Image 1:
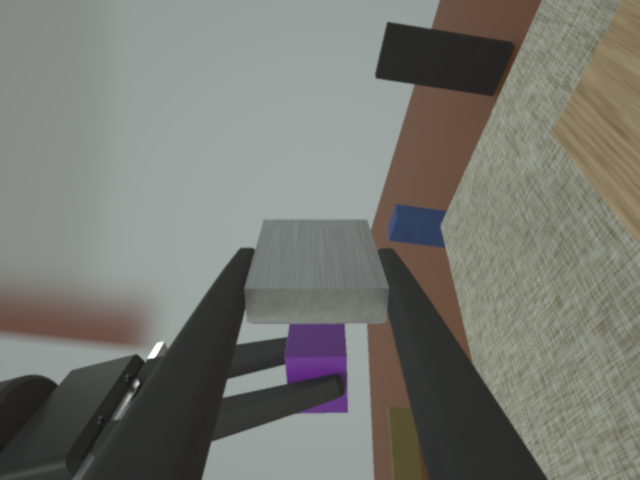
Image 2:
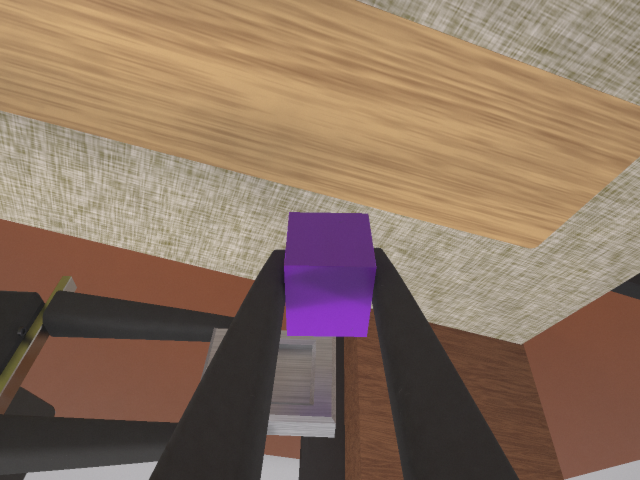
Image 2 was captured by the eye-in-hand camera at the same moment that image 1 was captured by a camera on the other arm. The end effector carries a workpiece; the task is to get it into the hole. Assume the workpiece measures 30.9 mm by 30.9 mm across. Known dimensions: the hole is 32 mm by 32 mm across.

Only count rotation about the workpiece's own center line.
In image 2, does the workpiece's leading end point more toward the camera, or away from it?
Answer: away
